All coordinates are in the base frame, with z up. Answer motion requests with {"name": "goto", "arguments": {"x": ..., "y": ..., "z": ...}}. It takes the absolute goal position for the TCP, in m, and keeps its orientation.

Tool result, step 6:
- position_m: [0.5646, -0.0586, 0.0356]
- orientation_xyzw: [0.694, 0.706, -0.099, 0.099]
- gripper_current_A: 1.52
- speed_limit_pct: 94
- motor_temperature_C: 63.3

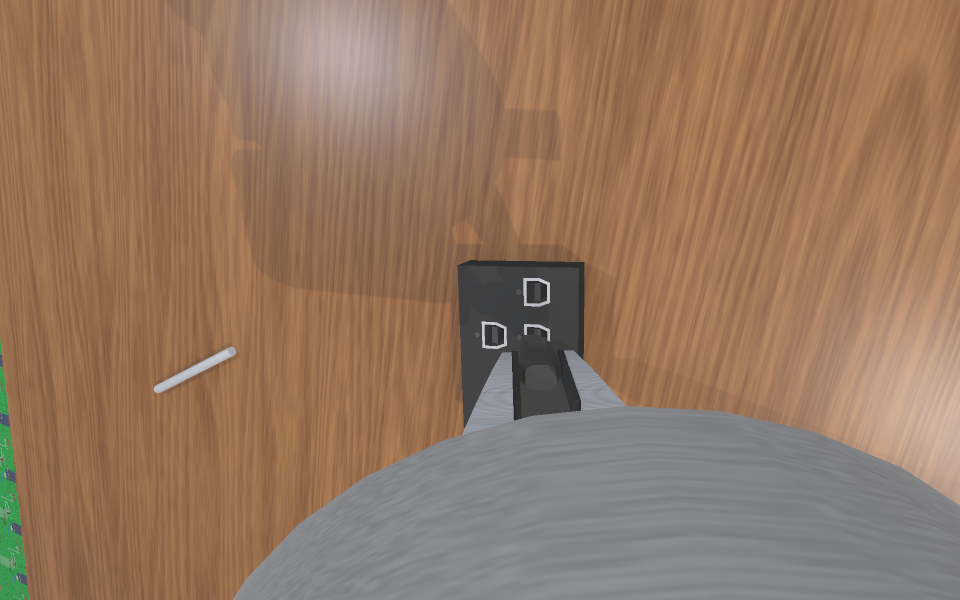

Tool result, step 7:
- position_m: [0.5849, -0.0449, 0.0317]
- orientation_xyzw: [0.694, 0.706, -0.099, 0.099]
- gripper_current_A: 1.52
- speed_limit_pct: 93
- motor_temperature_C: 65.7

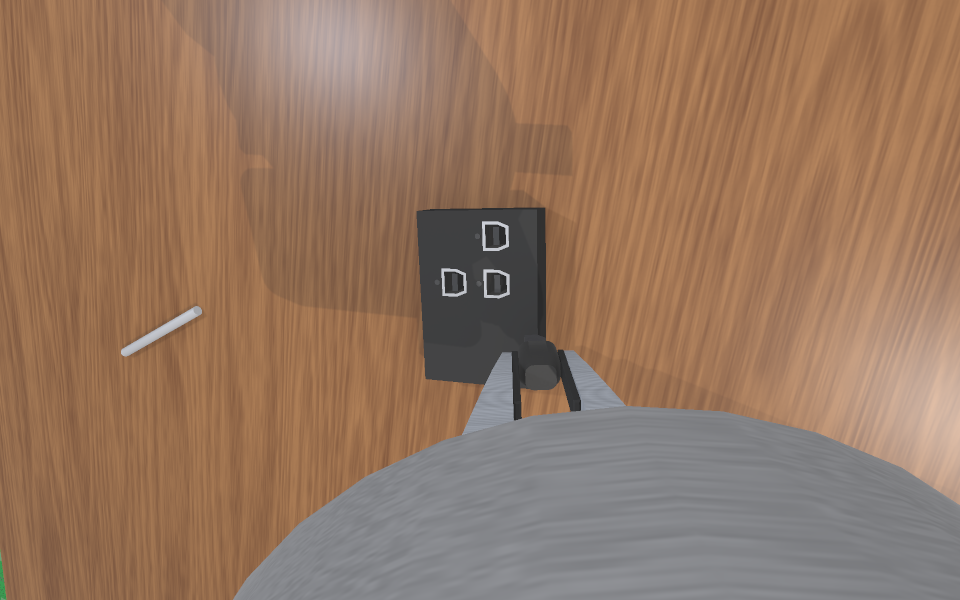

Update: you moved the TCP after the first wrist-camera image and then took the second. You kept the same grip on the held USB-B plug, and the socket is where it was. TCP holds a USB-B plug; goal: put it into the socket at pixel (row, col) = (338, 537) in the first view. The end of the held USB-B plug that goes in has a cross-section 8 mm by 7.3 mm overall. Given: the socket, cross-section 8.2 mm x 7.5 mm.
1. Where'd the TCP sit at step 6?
[0.5646, -0.0586, 0.0356]
